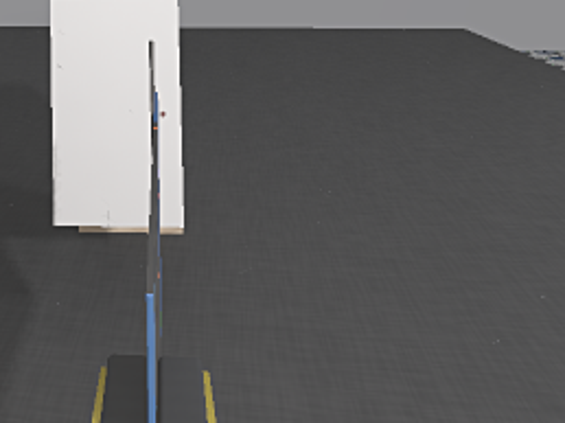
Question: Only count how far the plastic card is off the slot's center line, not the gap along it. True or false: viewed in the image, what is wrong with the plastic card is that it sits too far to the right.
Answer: True
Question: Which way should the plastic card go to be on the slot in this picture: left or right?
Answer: left
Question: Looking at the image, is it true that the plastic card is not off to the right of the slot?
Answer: No
